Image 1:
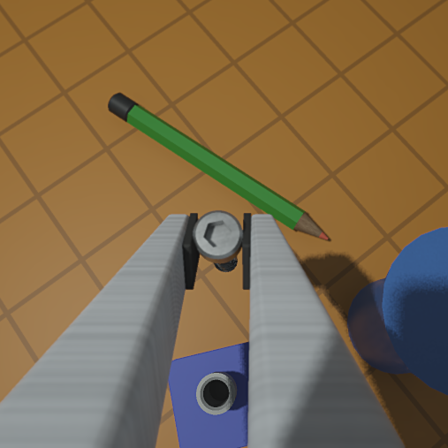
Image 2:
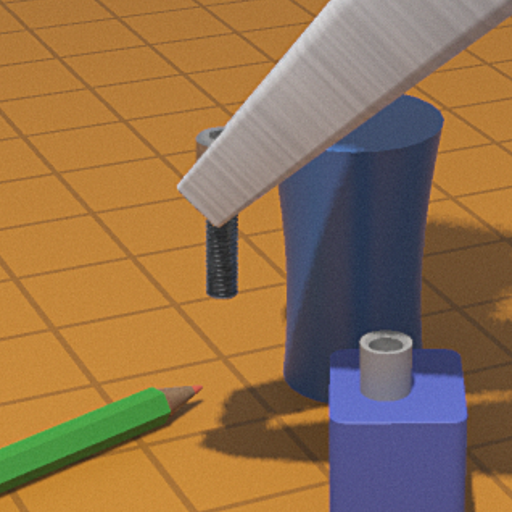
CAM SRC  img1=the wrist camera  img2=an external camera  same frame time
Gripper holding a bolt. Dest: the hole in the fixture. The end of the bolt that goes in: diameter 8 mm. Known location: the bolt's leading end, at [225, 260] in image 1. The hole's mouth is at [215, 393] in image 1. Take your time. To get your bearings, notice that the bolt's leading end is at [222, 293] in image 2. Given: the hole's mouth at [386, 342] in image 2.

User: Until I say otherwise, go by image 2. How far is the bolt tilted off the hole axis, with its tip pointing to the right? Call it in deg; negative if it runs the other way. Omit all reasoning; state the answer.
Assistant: -1
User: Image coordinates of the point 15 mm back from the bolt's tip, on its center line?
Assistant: [222, 236]
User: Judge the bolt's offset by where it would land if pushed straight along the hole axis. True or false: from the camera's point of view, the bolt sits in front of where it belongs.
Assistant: False
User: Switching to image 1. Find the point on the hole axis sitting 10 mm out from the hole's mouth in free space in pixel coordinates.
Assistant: [213, 396]
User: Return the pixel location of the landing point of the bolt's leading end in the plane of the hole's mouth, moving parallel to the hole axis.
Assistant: [226, 264]
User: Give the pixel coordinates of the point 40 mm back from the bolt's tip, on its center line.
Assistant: [217, 234]
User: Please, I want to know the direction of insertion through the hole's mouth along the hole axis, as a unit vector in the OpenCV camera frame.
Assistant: [0.00, 0.28, 0.96]
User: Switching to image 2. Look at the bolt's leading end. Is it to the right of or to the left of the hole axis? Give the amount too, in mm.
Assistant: Left, 39 mm
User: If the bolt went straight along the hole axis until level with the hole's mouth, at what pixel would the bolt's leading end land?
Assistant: [222, 319]
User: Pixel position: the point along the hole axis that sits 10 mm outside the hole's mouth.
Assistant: [386, 304]
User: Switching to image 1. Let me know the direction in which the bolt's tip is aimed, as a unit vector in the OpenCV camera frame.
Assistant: [-0.01, 0.26, 0.96]
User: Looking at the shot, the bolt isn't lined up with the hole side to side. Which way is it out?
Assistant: Right
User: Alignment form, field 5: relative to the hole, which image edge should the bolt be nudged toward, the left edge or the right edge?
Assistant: Left edge
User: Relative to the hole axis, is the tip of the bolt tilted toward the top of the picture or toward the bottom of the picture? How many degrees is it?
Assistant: Up, 1 degree
